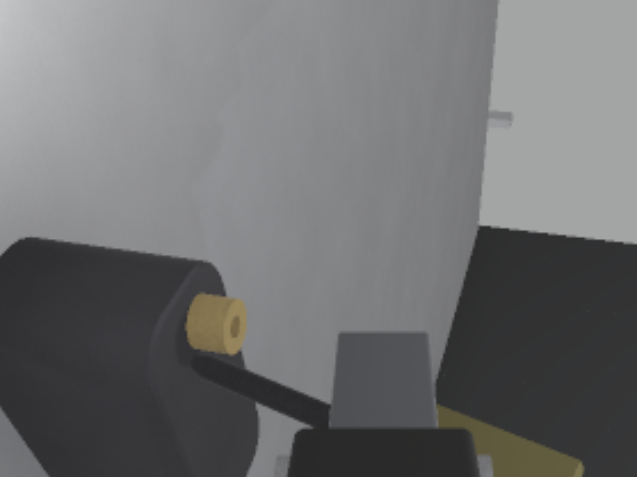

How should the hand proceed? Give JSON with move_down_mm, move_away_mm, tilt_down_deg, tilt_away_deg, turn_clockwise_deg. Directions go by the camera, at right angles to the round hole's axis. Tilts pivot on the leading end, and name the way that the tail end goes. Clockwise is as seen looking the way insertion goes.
{"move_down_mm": -8.1, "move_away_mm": 23.5, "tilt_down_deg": -11, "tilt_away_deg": 10, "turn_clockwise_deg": 0}
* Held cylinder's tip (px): (196, 362)
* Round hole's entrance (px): (235, 326)
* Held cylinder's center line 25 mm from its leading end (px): (311, 411)
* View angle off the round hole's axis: 67°
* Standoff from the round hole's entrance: 3.6 mm
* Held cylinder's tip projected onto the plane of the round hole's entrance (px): (177, 359)
